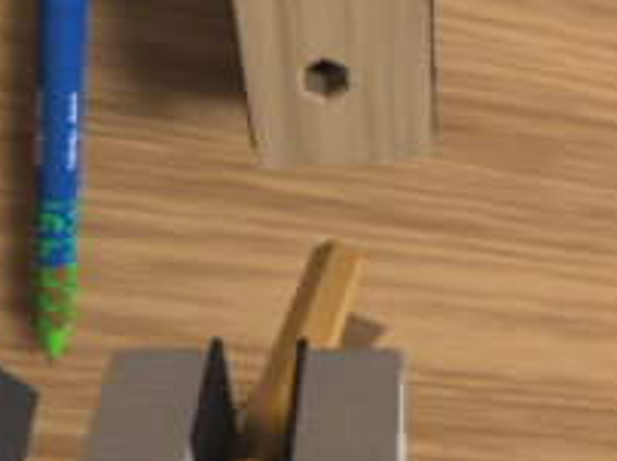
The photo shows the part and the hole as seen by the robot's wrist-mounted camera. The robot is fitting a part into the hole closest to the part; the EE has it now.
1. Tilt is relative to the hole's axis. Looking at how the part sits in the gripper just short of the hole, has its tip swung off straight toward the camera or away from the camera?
Its tip has swung 6° away from the camera.
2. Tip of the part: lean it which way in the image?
Left
